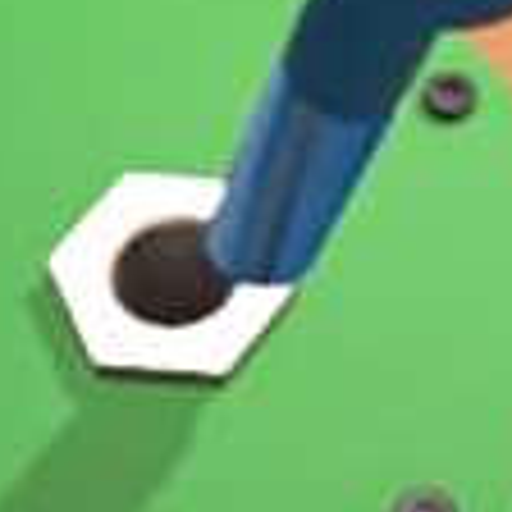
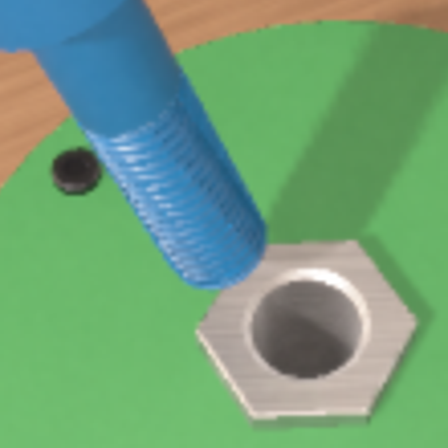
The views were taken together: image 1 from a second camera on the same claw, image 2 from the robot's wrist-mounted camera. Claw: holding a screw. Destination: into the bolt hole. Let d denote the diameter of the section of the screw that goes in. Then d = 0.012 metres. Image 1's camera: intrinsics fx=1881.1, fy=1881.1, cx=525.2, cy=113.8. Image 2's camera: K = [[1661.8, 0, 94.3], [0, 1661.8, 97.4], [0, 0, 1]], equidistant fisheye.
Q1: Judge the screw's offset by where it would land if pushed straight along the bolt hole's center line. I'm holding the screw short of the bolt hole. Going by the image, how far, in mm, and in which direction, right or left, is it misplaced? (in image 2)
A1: 9.5 mm, left
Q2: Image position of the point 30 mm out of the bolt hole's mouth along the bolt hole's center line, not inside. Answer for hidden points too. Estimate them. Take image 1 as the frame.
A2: [163, 114]
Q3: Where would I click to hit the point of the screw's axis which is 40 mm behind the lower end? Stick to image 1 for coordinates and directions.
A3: [369, 21]
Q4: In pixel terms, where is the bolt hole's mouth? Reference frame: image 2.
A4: [306, 324]
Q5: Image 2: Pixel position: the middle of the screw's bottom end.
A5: [219, 246]
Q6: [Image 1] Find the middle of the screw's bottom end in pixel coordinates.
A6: [260, 242]
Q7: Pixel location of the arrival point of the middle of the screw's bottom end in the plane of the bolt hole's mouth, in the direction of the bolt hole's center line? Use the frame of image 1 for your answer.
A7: [260, 305]
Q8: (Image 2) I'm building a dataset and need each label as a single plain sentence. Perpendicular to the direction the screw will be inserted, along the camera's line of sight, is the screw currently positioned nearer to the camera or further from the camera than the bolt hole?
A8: It is positioned further from the camera.
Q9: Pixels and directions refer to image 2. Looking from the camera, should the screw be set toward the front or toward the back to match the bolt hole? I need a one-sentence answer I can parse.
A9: It should be set toward the front.
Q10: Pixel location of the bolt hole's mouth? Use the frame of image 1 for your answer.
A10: [173, 269]
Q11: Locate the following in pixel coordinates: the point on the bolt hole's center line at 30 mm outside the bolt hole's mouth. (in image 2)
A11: [303, 194]
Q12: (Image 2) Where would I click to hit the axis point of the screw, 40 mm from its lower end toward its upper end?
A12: [100, 45]
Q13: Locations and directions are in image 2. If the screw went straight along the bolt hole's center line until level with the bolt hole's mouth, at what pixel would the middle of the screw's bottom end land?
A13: [225, 301]
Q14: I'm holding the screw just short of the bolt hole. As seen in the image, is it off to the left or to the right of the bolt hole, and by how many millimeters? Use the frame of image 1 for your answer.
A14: To the right, 9.1 mm
